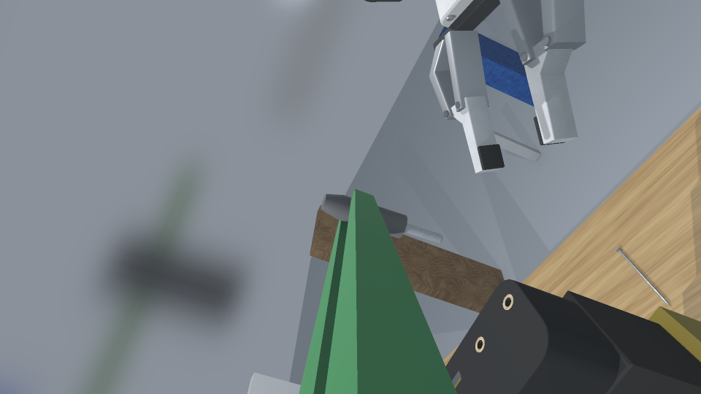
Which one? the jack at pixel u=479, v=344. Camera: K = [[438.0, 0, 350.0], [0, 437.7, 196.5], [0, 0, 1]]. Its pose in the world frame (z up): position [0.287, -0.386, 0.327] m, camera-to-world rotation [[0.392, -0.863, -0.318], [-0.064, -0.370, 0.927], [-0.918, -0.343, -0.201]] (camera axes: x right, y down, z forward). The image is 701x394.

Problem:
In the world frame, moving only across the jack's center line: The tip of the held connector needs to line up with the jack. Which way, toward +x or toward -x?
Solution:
-x
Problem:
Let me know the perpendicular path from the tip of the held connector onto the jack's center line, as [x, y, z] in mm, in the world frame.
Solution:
[-41.9, -1.5, 0.0]
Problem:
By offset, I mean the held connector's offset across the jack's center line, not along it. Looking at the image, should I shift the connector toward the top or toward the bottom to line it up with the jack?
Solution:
Shift it toward the bottom of the image.
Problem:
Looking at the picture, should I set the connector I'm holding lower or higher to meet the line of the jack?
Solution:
lower
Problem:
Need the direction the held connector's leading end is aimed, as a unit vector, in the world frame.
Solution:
[0.04, 0.01, -1.00]
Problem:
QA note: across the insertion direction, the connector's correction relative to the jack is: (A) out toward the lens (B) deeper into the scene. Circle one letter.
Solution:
B
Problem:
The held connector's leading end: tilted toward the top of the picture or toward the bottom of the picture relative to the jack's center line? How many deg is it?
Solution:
Up, 2.4°
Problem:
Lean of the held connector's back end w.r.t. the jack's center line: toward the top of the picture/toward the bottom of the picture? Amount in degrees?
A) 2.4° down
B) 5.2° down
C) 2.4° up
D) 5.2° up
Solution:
A
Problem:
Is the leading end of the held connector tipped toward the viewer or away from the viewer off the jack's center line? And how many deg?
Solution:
Toward, 0.7°
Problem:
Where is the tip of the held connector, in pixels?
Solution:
(441, 239)
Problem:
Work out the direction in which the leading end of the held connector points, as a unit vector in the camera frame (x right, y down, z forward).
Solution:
[0.93, 0.30, 0.19]
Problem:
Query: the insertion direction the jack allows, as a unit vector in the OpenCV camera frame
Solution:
[0.92, 0.34, 0.20]
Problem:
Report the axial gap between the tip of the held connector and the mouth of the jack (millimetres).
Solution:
42.2 mm
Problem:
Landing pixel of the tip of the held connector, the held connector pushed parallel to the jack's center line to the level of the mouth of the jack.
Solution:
(525, 270)
